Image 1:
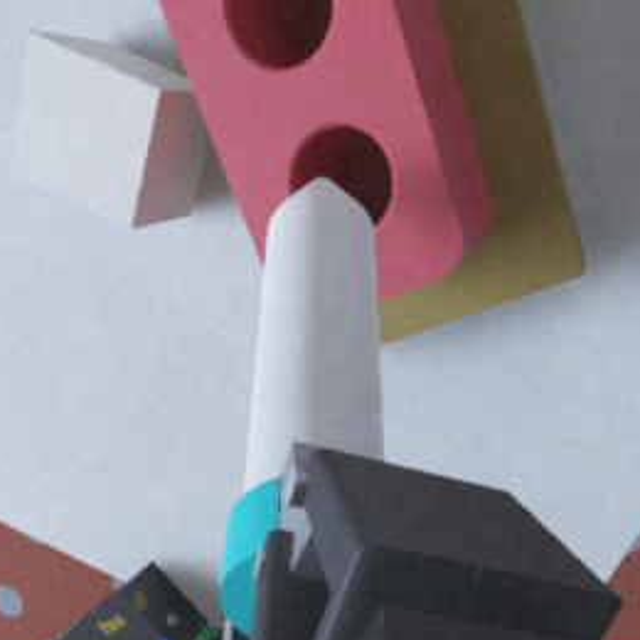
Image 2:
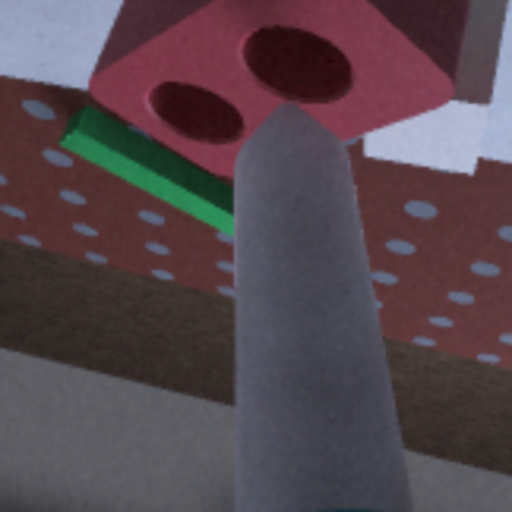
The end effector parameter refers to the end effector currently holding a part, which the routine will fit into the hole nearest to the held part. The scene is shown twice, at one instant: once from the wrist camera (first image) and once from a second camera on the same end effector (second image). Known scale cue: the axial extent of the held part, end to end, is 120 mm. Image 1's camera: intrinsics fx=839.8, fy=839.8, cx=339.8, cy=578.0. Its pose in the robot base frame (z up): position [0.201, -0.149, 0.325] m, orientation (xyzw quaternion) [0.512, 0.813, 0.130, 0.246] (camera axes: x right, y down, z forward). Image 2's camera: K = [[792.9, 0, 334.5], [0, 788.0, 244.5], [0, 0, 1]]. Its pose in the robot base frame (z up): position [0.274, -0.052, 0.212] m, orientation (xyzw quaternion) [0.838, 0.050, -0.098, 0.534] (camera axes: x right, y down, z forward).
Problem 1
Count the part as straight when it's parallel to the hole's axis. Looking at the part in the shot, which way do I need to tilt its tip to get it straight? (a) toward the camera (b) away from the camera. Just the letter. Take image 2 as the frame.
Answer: a
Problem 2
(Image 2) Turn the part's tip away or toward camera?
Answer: toward
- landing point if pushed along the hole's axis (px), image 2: (300, 71)
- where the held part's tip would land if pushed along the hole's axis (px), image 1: (336, 186)
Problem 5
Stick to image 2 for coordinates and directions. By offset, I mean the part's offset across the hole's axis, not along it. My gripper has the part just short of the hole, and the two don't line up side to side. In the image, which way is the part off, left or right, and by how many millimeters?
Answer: Right, 1 mm
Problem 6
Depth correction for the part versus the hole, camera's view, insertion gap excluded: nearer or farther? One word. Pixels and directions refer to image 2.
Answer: nearer
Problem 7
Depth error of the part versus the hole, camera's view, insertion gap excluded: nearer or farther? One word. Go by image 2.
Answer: farther
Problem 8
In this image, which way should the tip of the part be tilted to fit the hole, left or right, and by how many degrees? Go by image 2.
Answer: Right, 12 degrees
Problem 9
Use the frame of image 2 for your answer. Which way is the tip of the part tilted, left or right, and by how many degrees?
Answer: Left, 12 degrees
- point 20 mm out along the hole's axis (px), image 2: (274, 138)
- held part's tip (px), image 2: (287, 113)
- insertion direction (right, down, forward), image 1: [0.27, -0.46, 0.85]
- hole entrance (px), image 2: (295, 67)
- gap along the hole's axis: 12 mm
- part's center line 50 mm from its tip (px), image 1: (319, 319)
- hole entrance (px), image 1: (341, 184)
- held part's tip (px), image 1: (322, 190)
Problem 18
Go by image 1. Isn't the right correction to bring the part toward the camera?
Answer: Yes
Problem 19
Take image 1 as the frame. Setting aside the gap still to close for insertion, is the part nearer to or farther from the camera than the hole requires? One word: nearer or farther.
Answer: farther
